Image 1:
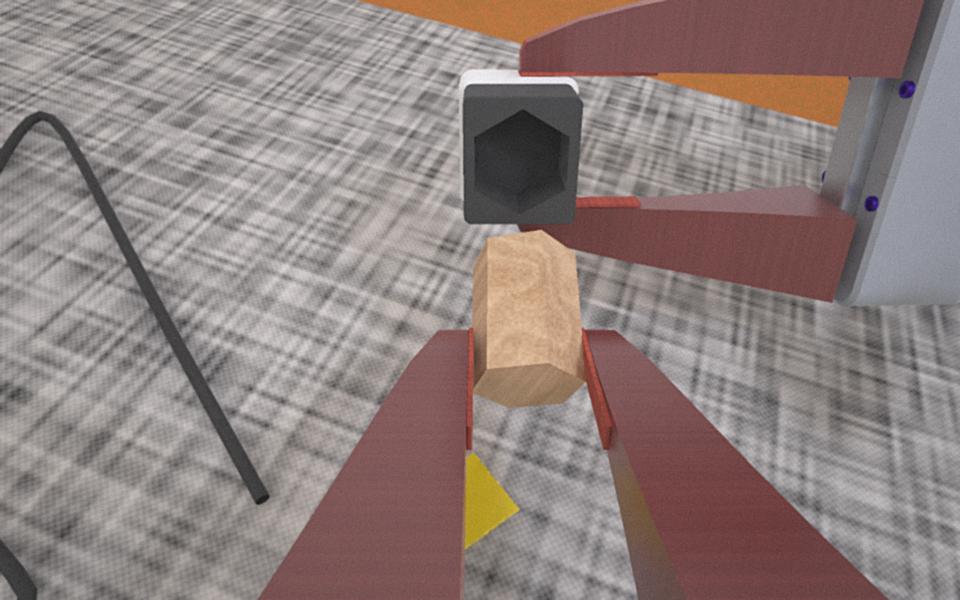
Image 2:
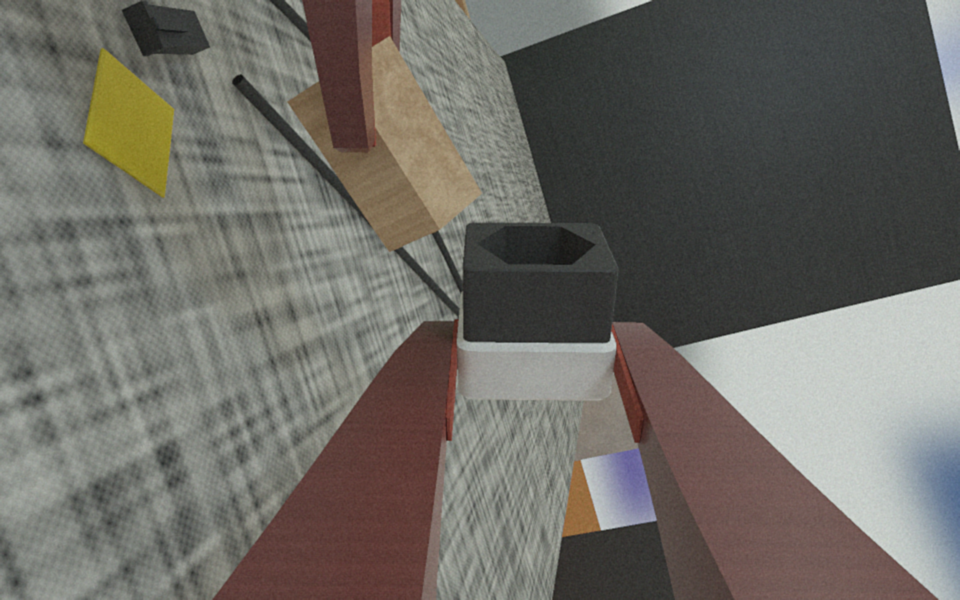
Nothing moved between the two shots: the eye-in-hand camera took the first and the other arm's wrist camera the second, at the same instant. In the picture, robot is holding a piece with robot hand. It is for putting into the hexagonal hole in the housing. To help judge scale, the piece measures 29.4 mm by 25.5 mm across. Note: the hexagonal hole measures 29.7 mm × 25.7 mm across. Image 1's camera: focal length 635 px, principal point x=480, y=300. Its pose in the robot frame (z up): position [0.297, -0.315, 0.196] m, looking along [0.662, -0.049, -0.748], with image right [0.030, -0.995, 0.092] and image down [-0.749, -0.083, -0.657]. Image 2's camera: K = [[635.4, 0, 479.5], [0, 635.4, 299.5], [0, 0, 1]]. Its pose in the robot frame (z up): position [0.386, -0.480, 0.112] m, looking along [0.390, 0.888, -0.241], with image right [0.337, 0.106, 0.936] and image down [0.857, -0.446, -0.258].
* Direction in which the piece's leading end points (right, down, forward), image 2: [0.50, 0.78, 0.38]
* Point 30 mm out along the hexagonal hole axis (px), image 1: x=528, y=201
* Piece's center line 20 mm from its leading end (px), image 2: x=385, y=144
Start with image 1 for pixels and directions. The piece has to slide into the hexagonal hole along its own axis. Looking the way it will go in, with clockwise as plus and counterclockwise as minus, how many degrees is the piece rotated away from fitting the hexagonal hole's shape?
+15.9°
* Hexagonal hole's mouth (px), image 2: x=536, y=243
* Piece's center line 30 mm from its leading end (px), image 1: x=526, y=355
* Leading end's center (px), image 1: x=523, y=260
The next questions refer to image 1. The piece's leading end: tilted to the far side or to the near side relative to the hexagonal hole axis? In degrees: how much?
Near side, 29.6°
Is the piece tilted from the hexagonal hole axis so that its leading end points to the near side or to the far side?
Near side
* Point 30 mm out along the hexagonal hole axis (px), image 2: x=542, y=120
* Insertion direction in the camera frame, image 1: [0.00, -0.48, 0.88]
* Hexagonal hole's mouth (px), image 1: x=521, y=164
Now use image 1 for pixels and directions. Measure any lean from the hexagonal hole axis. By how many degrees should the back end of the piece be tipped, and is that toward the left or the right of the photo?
6.1°, toward the right.
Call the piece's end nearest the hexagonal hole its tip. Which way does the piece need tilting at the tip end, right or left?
Left
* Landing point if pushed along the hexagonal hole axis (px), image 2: x=432, y=244
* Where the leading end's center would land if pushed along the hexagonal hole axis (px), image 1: x=521, y=250
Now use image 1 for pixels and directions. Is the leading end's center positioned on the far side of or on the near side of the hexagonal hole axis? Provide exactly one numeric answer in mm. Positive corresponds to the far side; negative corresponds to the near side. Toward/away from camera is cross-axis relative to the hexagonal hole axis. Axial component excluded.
25.5
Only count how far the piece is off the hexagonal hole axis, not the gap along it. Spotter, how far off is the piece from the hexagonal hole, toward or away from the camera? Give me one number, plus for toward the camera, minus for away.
-25.5 mm
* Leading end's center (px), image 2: x=431, y=216
